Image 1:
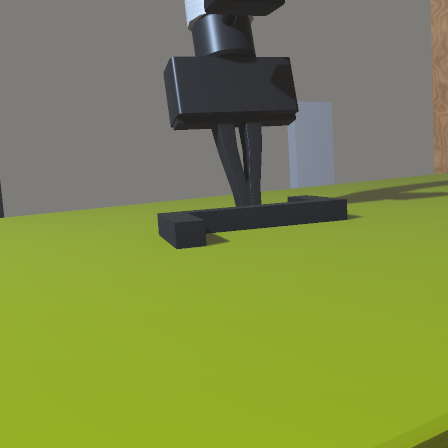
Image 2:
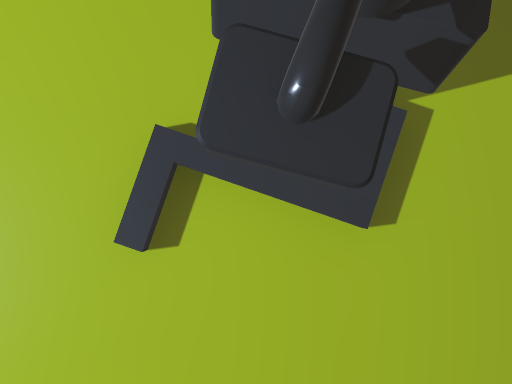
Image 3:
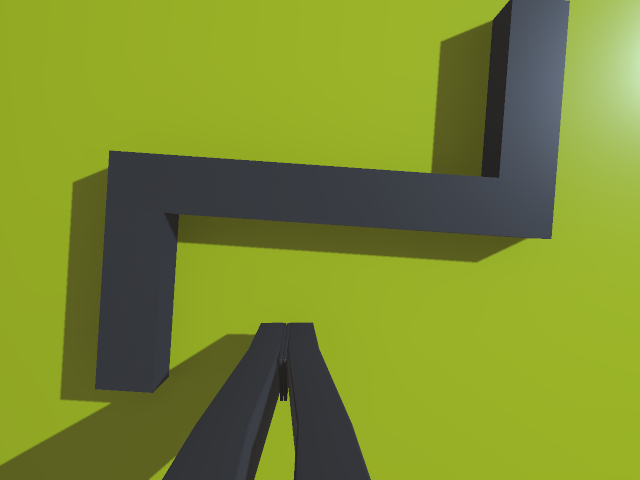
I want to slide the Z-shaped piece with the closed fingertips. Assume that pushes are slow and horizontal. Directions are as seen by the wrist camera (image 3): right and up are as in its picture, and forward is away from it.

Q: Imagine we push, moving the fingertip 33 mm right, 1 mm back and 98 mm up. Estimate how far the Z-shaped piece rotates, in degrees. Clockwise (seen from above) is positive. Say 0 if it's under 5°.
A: 0
